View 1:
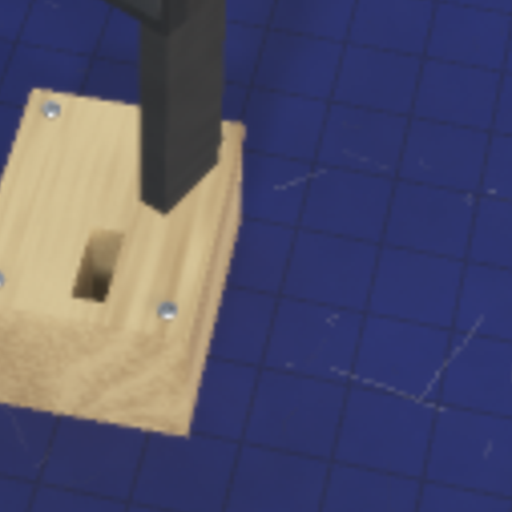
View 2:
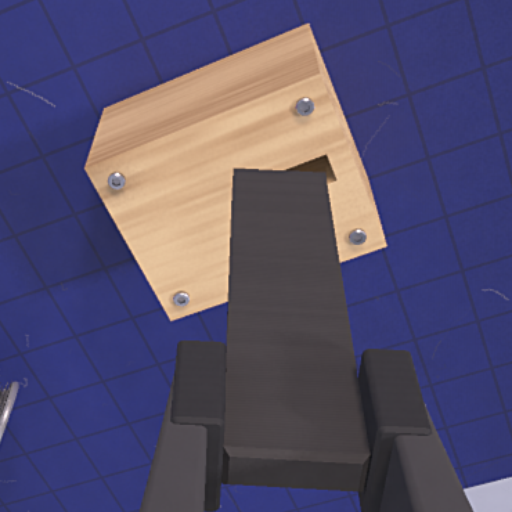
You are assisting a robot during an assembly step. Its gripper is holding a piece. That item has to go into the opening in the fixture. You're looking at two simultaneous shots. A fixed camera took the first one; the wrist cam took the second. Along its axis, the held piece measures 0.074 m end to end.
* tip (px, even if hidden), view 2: [277, 183]
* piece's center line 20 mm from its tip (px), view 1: [181, 115]
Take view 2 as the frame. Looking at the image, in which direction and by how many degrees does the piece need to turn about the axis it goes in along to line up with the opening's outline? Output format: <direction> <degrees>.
counterclockwise 26
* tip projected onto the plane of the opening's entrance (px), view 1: [178, 283]
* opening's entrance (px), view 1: [98, 264]
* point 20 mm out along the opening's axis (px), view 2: [299, 225]
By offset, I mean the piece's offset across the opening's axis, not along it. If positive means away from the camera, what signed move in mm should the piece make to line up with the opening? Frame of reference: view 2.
+17 mm
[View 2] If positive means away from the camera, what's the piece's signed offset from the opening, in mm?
-17 mm
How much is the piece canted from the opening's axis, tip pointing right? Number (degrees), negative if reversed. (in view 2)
+1
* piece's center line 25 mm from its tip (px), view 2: [282, 254]
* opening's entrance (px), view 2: [294, 181]
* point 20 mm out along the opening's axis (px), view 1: [96, 203]
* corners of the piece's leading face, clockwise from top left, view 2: [237, 170], [320, 174], [317, 196], [236, 191]
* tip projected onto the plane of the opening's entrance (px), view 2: [272, 115]
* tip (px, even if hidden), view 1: [180, 183]
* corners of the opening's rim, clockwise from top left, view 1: [91, 226], [125, 232], [105, 303], [70, 296]
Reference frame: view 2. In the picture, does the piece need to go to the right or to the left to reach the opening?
It needs to go to the right.
